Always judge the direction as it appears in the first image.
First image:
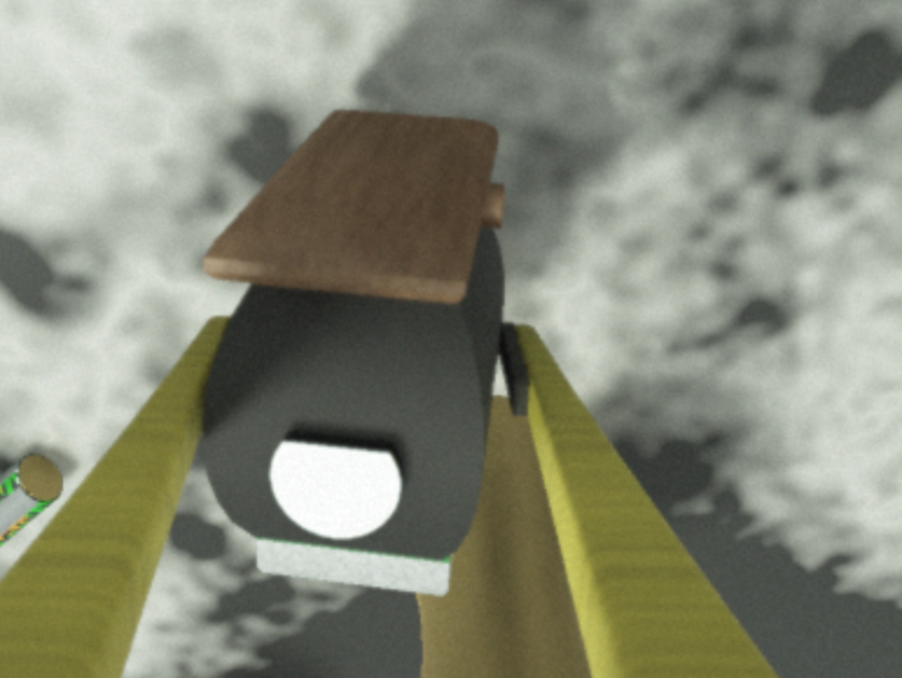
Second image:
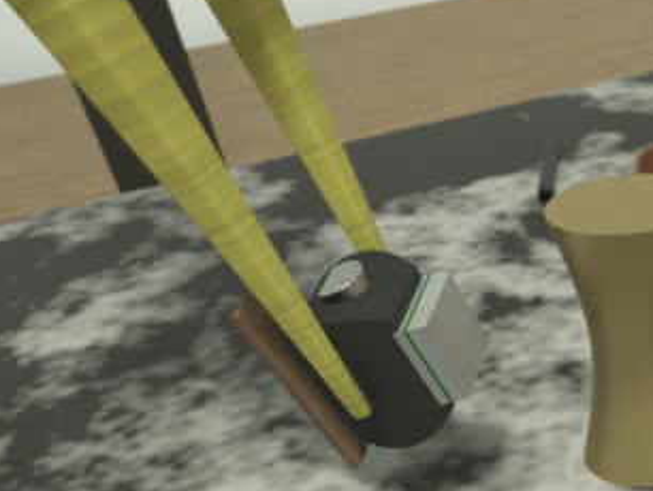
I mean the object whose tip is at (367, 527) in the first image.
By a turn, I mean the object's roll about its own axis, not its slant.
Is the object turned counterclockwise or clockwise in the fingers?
Clockwise
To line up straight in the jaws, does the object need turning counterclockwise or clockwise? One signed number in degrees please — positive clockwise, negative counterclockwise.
-9
